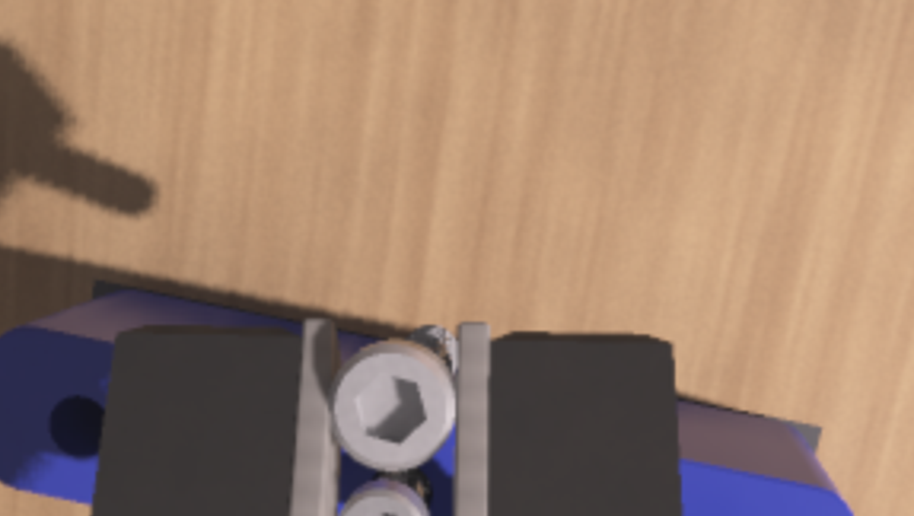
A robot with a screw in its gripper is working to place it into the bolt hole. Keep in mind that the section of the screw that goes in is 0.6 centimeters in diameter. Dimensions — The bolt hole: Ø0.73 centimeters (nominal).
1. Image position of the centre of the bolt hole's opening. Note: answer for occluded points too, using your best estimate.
[79, 426]

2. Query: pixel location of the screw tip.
[431, 352]

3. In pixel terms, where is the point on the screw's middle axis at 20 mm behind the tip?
[416, 373]

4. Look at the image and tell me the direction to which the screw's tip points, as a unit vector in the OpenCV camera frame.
[0.03, -0.15, 0.99]

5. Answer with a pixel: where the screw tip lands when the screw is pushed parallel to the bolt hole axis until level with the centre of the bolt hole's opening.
[444, 334]

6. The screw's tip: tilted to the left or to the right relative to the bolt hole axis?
left

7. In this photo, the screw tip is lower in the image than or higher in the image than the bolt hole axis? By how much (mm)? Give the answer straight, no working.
11.2 mm higher

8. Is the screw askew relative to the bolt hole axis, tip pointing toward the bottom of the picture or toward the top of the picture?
down

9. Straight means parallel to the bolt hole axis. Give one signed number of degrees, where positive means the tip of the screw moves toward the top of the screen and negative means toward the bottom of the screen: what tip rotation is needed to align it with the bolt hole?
4

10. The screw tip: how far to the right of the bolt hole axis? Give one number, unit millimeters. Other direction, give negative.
42.3

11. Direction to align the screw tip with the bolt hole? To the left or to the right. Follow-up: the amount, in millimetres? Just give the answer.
42.3 mm left
